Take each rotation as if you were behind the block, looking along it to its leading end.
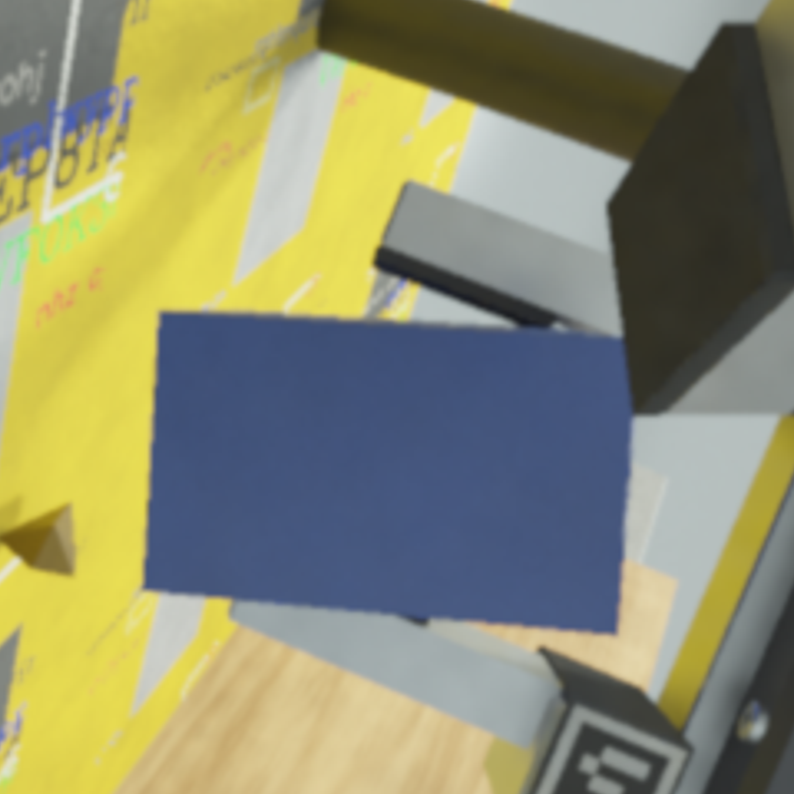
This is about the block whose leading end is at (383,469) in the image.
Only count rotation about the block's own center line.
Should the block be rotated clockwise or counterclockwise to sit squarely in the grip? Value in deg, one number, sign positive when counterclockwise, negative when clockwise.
18.3
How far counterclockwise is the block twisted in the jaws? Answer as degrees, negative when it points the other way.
-18.3
